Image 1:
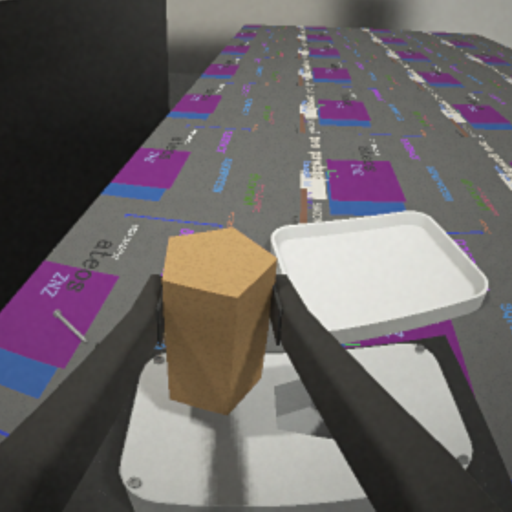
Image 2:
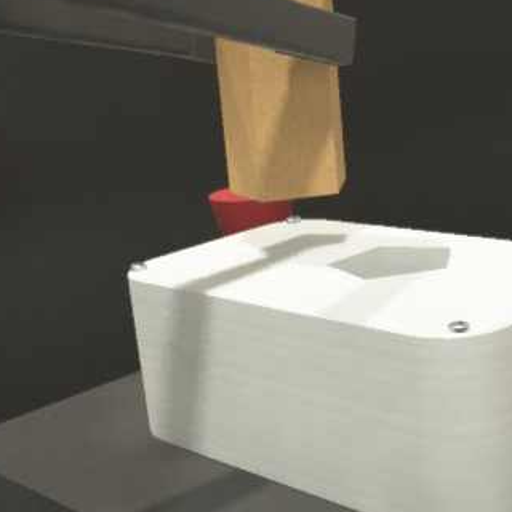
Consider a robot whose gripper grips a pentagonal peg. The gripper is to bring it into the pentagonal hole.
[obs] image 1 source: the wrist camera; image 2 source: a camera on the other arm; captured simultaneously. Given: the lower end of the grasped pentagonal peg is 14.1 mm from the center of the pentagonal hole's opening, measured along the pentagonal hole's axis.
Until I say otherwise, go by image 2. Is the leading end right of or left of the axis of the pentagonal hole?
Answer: left
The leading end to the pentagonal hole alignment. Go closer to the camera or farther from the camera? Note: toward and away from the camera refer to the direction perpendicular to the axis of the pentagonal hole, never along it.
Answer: closer
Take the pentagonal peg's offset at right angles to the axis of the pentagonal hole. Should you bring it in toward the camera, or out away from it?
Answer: In toward the camera
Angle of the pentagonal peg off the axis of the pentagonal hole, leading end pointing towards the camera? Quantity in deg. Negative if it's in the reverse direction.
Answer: -0.4
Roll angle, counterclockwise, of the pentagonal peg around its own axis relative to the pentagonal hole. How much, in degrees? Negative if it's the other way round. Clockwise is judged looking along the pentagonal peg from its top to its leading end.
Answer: 2.2
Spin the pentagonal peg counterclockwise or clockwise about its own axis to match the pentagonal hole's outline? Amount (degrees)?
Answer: 2.2° clockwise
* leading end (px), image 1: (211, 378)
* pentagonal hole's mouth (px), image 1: (313, 405)
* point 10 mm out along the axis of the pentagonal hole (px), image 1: (317, 388)
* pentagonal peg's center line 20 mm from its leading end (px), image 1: (213, 338)
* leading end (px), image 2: (291, 188)
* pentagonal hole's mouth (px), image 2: (393, 260)
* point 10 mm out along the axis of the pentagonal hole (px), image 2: (389, 217)
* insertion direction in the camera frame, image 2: [0.11, 0.97, 0.24]
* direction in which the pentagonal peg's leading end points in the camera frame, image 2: [0.09, 0.97, 0.25]
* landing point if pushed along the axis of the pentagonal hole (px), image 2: (297, 244)
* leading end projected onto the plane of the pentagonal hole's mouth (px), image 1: (211, 402)
